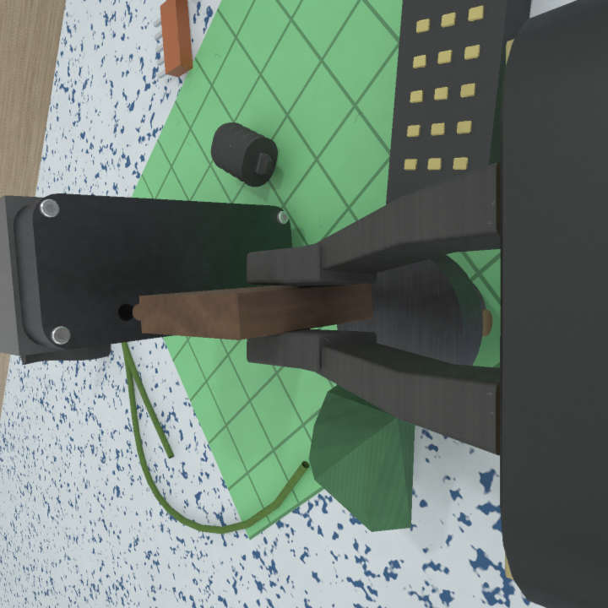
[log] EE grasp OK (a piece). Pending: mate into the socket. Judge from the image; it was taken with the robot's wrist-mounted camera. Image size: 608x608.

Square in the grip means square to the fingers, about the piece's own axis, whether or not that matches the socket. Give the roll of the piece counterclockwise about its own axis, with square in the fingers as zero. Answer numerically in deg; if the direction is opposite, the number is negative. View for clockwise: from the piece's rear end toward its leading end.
5.1
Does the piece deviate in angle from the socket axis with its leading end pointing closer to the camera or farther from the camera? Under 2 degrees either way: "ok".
ok
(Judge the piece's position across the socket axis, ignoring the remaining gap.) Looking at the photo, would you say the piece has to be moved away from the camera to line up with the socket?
Yes
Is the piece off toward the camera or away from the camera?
toward the camera
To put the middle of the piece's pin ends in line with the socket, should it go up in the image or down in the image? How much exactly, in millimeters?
0 mm
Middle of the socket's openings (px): [172, 307]
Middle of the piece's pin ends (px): [188, 307]
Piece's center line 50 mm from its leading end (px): [277, 307]
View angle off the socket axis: 30.0 degrees
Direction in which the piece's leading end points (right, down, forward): [-0.70, 0.00, 0.72]
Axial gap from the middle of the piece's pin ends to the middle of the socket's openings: 18 mm
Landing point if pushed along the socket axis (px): [164, 307]
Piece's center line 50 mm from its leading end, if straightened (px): [276, 306]
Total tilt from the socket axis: 0.6 degrees
